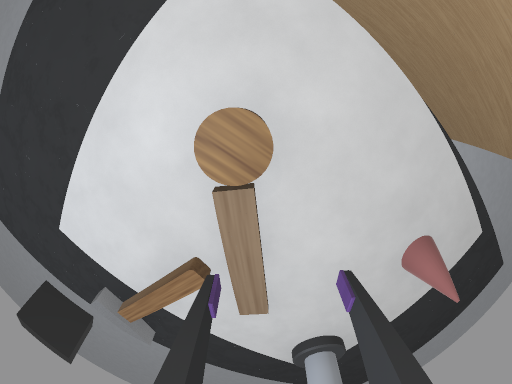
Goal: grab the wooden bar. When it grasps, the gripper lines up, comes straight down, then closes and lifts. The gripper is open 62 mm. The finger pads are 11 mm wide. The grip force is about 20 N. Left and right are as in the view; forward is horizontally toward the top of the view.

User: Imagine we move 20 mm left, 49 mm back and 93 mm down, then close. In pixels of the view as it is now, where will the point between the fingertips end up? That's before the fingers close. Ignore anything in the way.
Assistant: (248, 250)

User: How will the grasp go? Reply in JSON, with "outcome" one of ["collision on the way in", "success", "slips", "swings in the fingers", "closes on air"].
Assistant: {"outcome": "success"}

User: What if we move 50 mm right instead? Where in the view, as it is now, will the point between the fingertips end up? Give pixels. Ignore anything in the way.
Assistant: (367, 274)

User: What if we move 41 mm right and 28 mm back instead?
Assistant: (342, 308)

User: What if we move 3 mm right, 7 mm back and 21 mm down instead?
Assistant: (281, 265)

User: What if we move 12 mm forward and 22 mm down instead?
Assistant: (278, 238)
